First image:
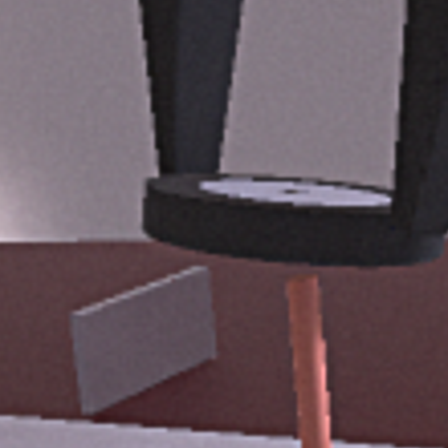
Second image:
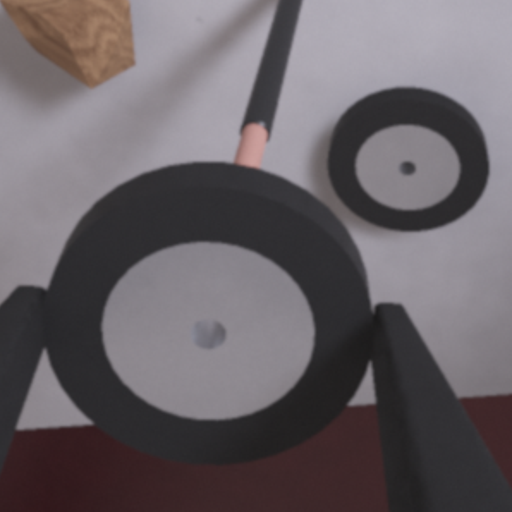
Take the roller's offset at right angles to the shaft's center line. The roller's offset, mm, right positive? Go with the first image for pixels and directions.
-1.8 mm
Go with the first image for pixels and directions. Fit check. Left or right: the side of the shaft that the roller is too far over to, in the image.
Left
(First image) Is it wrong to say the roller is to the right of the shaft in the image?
Yes
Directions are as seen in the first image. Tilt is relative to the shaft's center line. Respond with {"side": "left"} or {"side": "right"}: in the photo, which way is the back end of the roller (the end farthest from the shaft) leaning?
{"side": "right"}
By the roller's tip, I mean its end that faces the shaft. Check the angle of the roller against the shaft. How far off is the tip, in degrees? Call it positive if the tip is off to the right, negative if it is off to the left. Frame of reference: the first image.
-10°
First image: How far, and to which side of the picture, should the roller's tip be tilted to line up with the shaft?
10° to the right
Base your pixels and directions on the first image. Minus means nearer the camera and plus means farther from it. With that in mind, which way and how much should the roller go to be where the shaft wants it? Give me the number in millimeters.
+1.7 mm
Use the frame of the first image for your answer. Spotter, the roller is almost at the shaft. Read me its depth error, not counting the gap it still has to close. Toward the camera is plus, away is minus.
+1.7 mm
